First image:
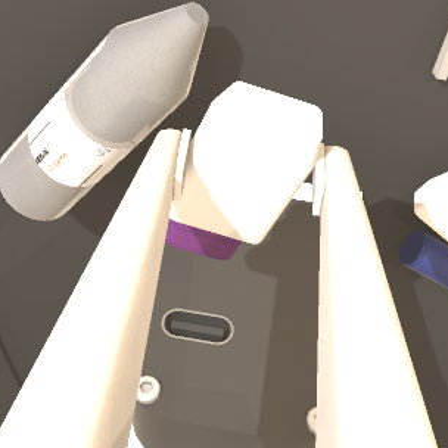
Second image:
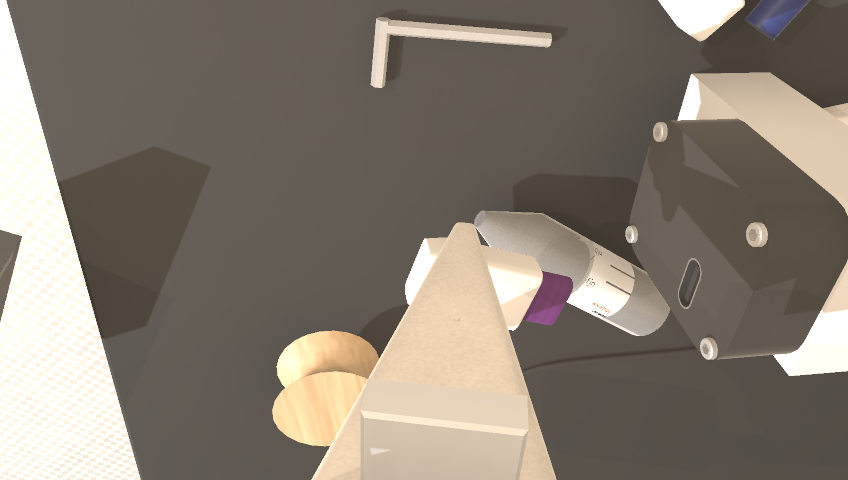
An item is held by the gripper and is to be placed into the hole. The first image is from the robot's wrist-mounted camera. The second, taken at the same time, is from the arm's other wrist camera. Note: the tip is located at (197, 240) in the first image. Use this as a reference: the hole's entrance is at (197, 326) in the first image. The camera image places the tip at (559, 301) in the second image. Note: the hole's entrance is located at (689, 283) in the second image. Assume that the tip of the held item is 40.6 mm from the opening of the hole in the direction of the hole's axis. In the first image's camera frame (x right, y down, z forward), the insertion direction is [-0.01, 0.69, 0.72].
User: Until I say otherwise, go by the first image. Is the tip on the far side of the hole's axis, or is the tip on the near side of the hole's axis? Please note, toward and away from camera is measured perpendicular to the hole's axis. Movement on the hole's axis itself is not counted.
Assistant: Near side
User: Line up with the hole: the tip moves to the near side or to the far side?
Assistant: Far side
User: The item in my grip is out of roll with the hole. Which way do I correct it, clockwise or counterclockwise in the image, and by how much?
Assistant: Clockwise, by 4°.
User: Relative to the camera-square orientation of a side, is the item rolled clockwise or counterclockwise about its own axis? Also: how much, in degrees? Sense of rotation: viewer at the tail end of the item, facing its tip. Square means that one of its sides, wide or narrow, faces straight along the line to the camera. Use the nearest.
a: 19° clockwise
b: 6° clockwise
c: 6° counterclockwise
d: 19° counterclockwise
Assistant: d
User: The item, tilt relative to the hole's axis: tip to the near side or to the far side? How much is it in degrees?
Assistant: Far side, 3°
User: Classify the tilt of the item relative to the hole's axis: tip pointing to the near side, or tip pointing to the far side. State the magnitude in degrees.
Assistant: Far side, 3°
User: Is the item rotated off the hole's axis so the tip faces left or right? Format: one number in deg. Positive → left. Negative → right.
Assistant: 18
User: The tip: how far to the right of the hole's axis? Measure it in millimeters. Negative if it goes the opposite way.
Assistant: -0.2
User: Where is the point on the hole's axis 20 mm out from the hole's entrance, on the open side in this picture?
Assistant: (198, 278)
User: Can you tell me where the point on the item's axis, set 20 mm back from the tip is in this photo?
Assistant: (231, 185)
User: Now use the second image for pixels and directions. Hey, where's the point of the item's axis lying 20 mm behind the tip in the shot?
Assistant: (494, 287)
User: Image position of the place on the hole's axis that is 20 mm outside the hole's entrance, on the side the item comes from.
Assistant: (623, 288)
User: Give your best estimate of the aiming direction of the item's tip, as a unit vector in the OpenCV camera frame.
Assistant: [0.93, 0.21, 0.30]
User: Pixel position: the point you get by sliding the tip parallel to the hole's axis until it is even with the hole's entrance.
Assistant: (697, 292)
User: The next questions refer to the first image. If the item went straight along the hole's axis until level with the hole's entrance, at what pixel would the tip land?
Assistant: (196, 343)
